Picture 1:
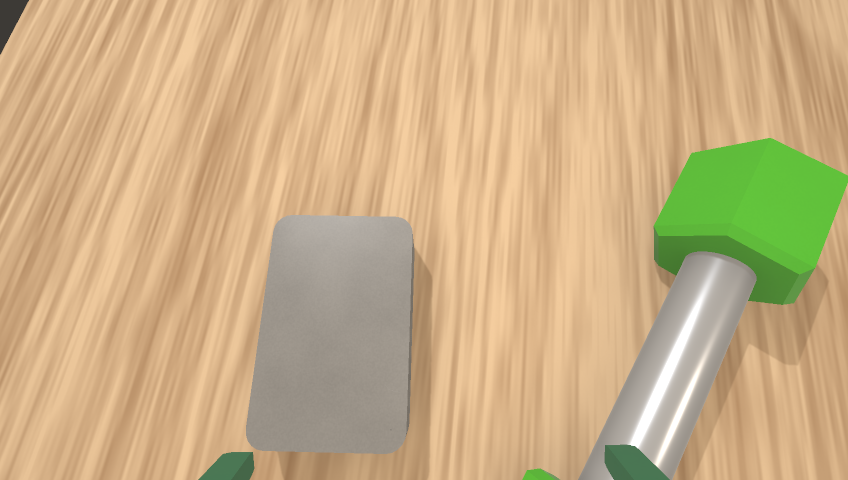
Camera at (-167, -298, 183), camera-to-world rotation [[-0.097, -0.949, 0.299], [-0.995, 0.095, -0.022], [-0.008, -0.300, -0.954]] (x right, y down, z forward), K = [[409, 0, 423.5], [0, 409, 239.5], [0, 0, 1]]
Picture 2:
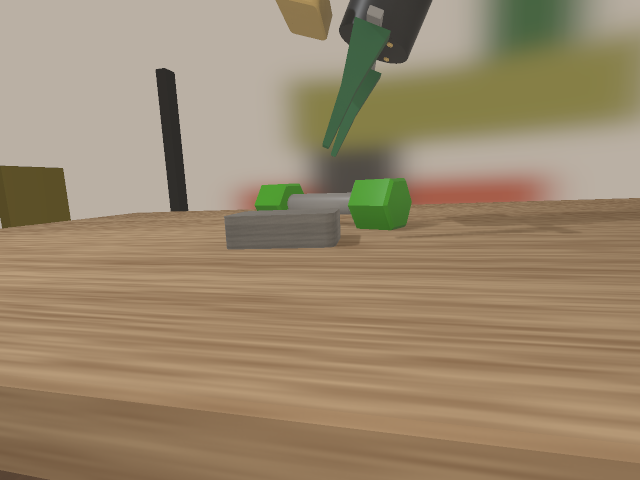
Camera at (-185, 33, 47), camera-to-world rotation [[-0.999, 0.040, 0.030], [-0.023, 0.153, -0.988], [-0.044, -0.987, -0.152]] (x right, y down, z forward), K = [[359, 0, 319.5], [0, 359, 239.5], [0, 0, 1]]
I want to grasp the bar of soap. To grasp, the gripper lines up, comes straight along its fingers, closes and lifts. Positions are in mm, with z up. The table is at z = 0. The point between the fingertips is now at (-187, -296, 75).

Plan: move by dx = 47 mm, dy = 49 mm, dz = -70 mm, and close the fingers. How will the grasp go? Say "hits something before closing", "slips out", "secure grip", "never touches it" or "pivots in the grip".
hits something before closing
